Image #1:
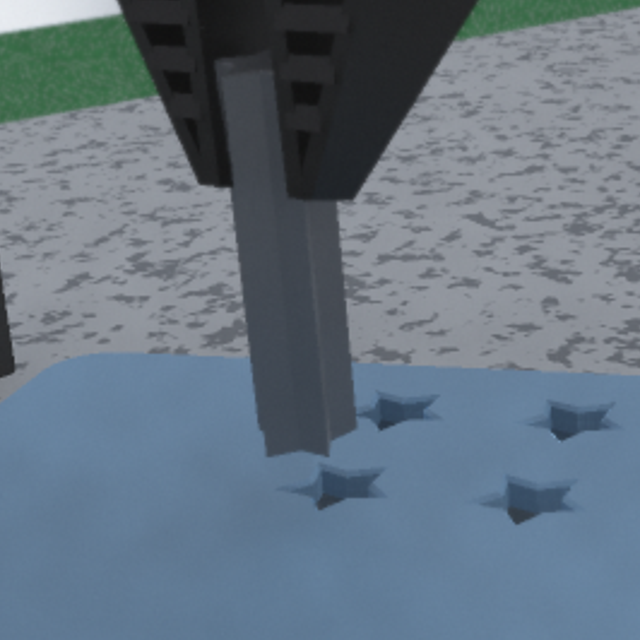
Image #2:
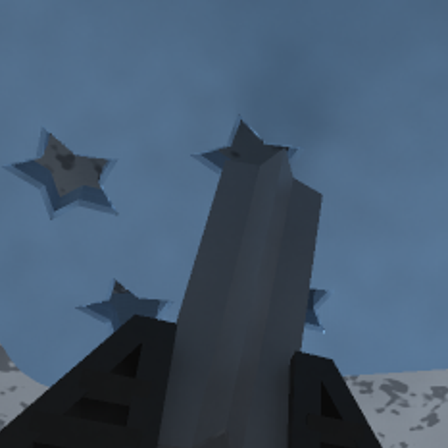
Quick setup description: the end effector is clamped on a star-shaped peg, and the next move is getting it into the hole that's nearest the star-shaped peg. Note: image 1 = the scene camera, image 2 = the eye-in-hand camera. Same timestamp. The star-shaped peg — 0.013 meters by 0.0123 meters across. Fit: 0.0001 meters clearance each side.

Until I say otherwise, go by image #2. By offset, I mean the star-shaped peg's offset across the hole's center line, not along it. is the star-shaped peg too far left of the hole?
no

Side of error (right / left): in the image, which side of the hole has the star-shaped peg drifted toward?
Right

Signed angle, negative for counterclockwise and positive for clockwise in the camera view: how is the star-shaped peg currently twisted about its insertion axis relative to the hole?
27°

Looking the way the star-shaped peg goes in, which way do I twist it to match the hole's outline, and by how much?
Counterclockwise, 27°

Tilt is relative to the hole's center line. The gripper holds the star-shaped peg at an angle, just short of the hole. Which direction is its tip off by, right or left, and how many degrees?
Right, 2 degrees

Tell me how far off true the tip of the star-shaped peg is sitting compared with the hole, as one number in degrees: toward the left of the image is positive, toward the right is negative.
-2°

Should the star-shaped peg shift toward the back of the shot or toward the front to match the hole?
Toward the back

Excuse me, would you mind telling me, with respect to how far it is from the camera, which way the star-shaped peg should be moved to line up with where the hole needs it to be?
Farther from the camera

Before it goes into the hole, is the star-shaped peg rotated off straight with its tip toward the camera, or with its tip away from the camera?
It's rotated with its tip away from the camera.

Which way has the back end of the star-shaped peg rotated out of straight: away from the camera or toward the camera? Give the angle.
Toward the camera, 4°

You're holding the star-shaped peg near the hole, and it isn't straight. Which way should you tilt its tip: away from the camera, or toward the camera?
toward
